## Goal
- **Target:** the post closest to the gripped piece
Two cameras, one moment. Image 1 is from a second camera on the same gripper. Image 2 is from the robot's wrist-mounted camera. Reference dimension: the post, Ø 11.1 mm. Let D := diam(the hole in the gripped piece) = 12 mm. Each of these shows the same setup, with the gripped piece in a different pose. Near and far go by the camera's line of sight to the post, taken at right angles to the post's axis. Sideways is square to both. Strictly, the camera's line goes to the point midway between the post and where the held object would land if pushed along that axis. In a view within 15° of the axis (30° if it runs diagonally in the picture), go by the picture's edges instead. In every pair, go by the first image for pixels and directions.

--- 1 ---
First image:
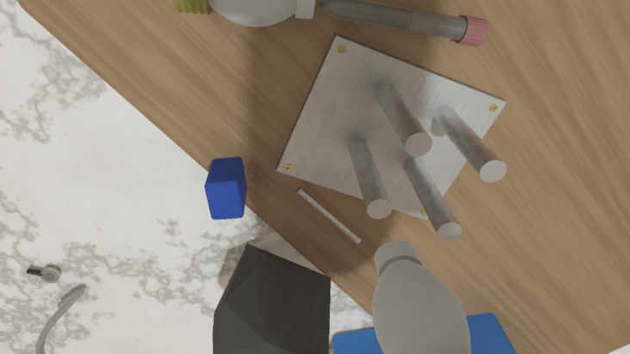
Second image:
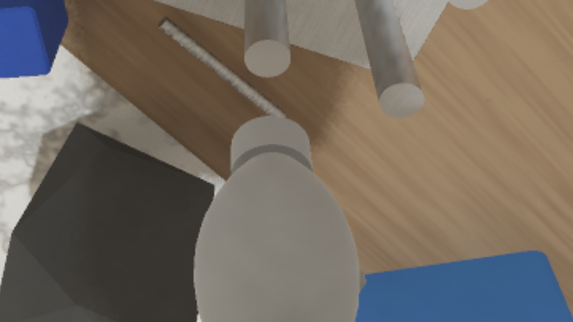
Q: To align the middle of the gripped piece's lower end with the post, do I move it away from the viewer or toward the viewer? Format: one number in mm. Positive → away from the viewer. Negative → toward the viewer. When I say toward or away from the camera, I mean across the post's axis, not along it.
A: 0.0
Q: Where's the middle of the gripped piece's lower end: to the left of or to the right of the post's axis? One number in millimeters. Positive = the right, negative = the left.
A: -0.2
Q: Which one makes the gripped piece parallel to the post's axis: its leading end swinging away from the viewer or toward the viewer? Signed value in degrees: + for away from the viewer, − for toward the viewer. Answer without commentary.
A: 0
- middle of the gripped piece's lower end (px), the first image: (395, 255)
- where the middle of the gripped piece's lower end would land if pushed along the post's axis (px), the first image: (379, 209)

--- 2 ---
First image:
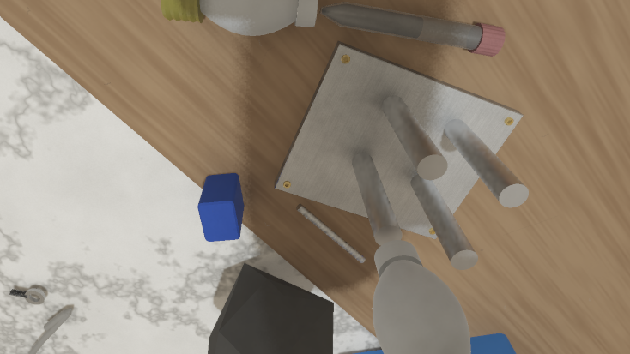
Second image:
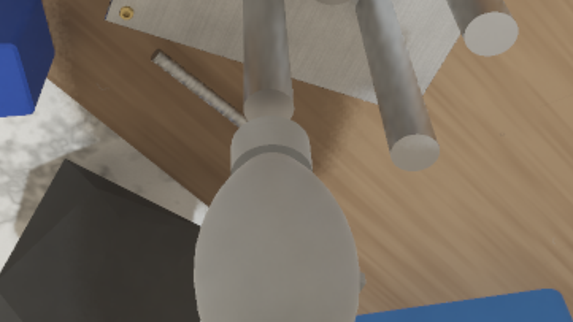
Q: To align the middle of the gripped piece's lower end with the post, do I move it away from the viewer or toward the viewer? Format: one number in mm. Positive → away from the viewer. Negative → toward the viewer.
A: 0.0
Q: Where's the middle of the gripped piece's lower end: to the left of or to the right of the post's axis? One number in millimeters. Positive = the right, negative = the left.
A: 0.0
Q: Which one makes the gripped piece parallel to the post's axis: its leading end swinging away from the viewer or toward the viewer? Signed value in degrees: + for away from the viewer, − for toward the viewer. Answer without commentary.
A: 0
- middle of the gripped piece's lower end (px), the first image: (395, 255)
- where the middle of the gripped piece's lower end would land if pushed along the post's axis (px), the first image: (388, 236)
